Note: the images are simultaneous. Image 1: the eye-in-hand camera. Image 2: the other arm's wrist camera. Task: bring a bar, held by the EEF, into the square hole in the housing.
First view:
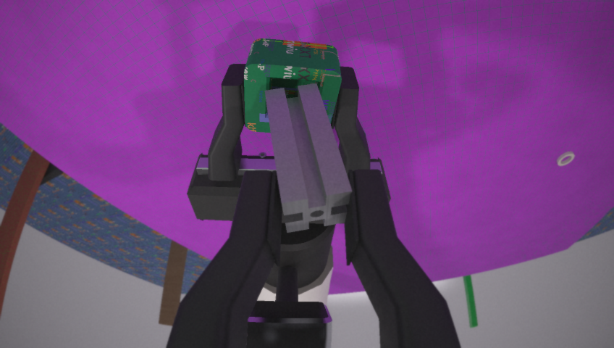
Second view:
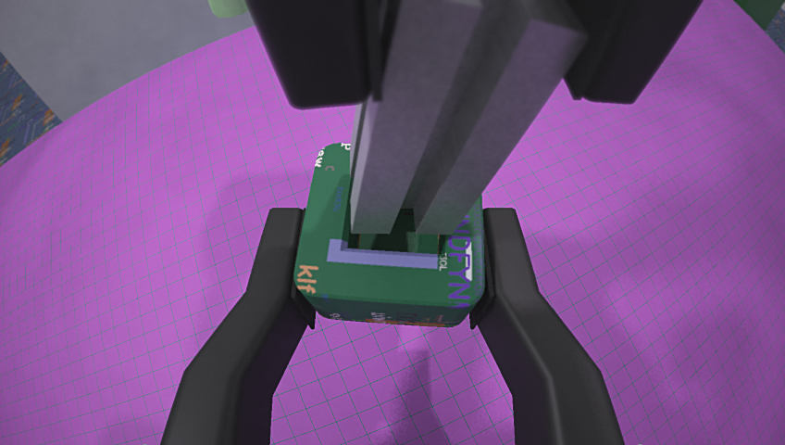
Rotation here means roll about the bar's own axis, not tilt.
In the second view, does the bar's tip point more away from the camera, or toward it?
away
